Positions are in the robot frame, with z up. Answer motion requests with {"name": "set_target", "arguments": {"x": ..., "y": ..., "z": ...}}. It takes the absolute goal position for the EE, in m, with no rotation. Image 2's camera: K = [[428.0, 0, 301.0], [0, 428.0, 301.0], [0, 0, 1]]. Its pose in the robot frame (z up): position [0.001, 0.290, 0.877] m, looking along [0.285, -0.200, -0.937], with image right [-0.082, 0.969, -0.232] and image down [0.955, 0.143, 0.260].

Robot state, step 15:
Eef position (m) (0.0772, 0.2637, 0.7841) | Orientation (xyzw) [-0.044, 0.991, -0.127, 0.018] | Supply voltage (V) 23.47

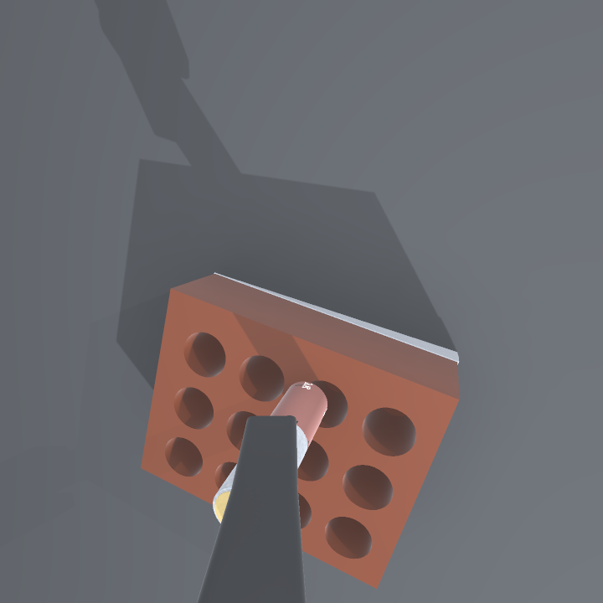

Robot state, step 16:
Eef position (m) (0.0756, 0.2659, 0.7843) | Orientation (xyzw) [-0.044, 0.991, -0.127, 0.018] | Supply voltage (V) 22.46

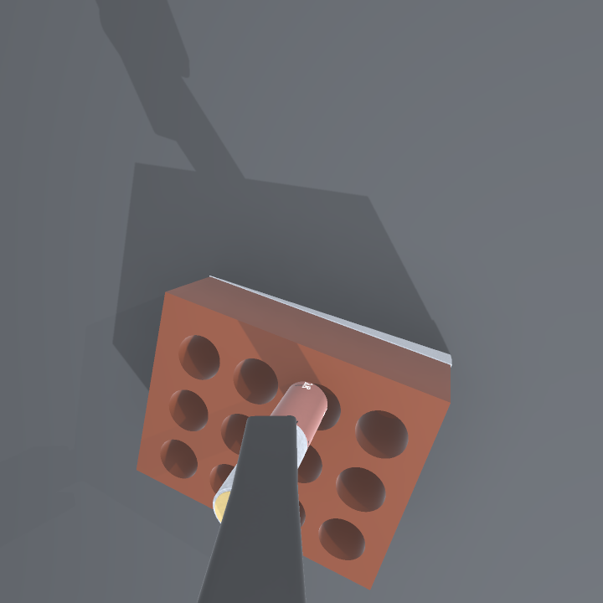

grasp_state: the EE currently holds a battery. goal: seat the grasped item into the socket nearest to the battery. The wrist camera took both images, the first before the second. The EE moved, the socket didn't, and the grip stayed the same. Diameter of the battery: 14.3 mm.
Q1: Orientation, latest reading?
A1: [-0.044, 0.991, -0.127, 0.018]

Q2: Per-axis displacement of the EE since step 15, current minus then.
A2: (-0.0016, 0.0022, 0.0002)
